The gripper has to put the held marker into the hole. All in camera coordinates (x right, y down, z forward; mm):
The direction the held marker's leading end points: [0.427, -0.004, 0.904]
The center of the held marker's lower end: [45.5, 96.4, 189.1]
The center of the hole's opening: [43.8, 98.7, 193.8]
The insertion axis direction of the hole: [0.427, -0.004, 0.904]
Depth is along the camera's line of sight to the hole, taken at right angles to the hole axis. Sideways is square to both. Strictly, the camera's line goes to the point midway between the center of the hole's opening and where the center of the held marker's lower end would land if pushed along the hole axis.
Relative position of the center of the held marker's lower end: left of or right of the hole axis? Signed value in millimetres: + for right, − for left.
2.4

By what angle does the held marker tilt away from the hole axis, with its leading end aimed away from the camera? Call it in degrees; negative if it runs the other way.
0

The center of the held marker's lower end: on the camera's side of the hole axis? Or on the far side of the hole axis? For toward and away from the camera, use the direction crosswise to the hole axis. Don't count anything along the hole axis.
Camera's side
